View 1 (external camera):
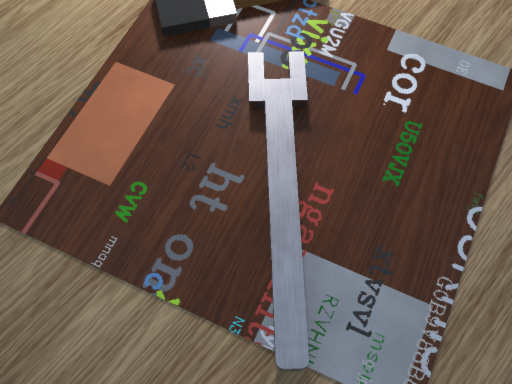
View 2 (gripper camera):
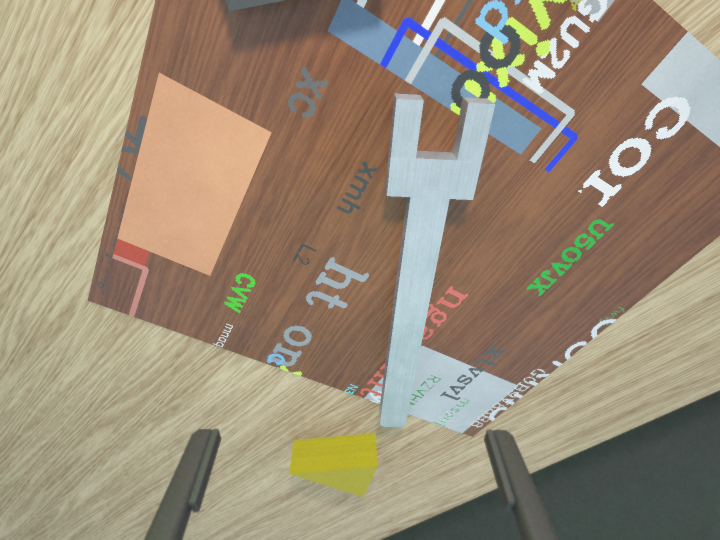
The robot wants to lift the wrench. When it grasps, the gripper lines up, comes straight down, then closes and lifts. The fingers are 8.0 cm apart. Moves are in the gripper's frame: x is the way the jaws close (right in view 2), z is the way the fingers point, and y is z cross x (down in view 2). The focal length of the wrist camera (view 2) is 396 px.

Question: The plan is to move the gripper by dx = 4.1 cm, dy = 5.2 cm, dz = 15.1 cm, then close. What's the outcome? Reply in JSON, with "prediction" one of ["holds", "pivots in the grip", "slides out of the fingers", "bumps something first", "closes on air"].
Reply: {"prediction": "holds"}

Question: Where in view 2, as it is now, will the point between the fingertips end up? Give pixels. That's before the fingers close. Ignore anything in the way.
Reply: [413, 280]

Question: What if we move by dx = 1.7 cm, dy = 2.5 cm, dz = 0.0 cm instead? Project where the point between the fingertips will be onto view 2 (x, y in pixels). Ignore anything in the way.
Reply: [401, 476]

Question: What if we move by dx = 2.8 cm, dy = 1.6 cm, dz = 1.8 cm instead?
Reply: [429, 414]

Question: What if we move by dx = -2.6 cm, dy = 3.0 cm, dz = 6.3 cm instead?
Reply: [298, 350]

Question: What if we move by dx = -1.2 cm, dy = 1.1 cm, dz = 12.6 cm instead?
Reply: [333, 247]
